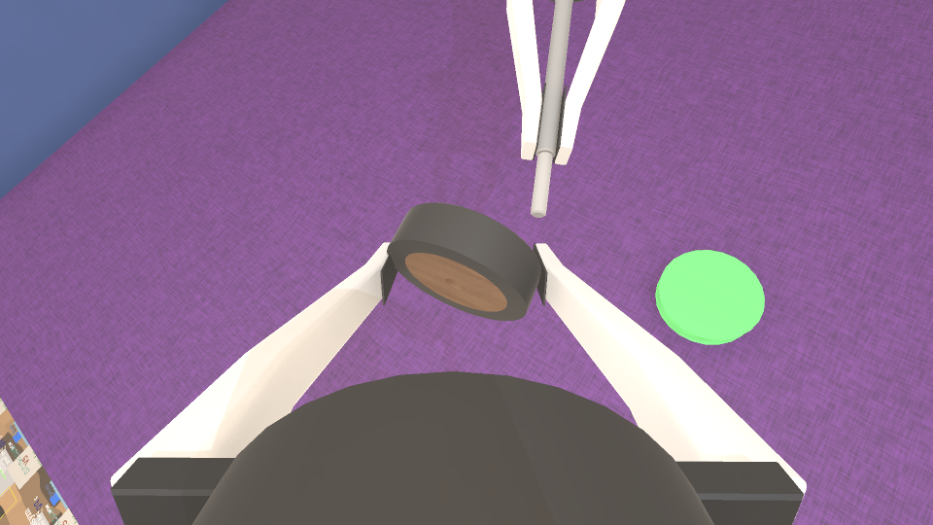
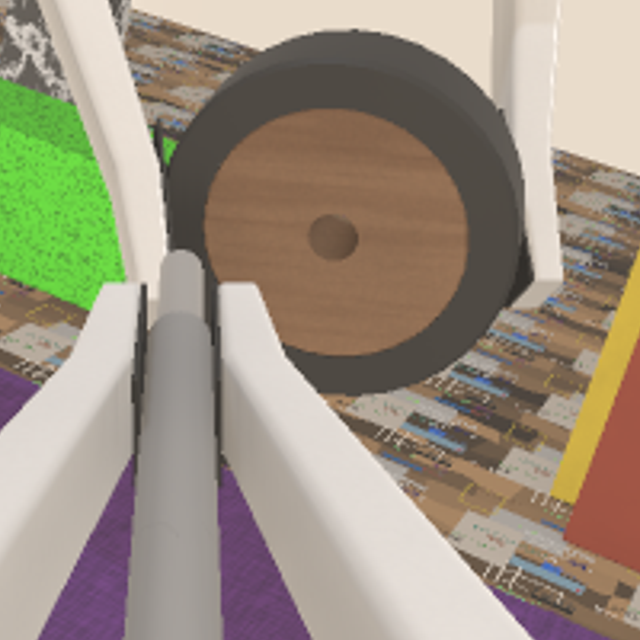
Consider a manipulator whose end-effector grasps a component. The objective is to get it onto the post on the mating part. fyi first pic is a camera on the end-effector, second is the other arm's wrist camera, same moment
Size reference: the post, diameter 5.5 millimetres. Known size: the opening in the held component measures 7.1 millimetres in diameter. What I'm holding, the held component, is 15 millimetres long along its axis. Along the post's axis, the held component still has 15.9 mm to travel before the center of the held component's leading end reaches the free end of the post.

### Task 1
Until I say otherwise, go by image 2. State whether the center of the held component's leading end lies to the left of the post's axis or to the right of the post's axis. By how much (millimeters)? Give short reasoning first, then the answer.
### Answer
Leading end at [333, 237], post at [181, 268]
Gap along the axis ≈ 15.9 mm
Pushed straight on, it lands at [344, 274]
Its miss has a component of 160.5 px right
Scale that way ≈ 7.72 px/mm
Offset = 160.5 / 7.72 = 20.8 mm
Answer: right, 20.8 mm

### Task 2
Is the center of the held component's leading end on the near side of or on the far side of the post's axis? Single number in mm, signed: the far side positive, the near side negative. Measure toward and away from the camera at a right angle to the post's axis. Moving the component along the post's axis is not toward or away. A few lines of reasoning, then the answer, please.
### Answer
Image 2: leading end at [333, 237], post at [181, 268]
Image 1: leading end at [472, 247], post at [538, 215]
Let g be the gap along the axis, d the offset away from image 2's camera, and s the offset to the right in image 2
s ≈ 20.8 mm
In image 2 it looks 4.8 mm out along the axis: 0.32 g - 0.93 d + 0.17 s = 4.8
In image 1 it looks 13.6 mm out along the axis: 0.9 g + 0.43 d - 0.11 s = 13.6
Solving: g = 15.7 mm, d = 4.0 mm
Answer: 4.0

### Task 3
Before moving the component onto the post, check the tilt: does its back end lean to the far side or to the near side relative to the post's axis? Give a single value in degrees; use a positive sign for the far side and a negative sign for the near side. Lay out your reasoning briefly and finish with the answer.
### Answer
Leading end at [333, 237]
10 mm back along its center line: [344, 212]
If it were straight, that would be at [326, 217]
The difference has a component of 3.5 px to the near side
At about 6.56 px/mm, that's 3.5 / 6.56 = 0.5 mm
Its back end leans asin(0.5 / 10) = 3° that way, so its leading end points to the far side
Answer: -3

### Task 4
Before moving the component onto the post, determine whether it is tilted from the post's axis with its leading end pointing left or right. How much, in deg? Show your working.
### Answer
Leading end at [333, 237]
10 mm back along its center line: [344, 212]
If it were straight, that would be at [326, 217]
The difference has a component of 17.7 px right
At about 6.87 px/mm, that's 17.7 / 6.87 = 2.6 mm
Its back end leans asin(2.6 / 10) = 15° that way, so its leading end points left
Answer: left, 15 deg

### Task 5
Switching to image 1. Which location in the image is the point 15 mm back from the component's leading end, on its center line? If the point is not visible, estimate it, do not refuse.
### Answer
[455, 284]

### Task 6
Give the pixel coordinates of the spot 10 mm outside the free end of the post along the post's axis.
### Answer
[534, 240]

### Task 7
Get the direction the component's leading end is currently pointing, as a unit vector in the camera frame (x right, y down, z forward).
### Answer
[0.40, -0.83, 0.38]

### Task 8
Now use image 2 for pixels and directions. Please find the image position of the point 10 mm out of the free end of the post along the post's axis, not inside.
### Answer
[181, 245]

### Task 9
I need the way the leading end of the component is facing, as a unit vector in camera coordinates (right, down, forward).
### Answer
[-0.25, 0.44, -0.86]

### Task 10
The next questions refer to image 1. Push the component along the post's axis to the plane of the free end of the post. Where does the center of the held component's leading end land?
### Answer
[479, 207]

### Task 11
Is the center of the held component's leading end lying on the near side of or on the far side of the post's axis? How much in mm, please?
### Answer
far side, 0.2 mm

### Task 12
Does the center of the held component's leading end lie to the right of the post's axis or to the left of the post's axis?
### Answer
left

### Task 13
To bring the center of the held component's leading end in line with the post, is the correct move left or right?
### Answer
right
